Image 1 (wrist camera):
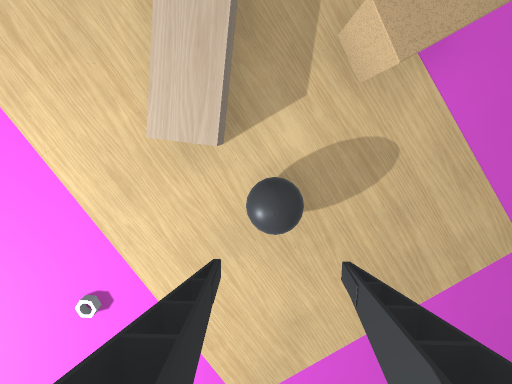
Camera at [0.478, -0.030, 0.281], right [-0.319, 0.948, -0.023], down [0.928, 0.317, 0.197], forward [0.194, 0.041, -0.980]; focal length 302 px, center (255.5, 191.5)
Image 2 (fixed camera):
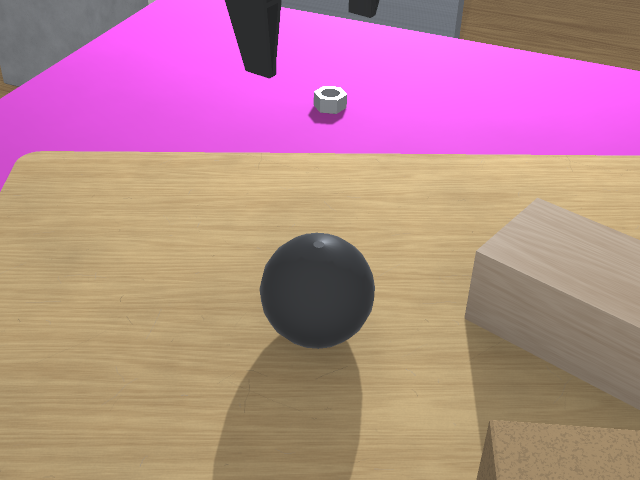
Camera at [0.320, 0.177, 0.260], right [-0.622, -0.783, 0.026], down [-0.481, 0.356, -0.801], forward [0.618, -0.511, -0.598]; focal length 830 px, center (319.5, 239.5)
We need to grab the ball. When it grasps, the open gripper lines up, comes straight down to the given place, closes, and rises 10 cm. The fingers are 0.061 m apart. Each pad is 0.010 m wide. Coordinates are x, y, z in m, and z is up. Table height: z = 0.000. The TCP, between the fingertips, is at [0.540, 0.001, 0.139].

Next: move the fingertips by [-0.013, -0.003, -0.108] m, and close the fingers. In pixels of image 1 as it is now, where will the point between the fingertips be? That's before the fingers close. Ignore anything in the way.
[275, 197]

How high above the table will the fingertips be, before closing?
0.031 m

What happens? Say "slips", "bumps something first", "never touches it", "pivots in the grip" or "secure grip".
secure grip
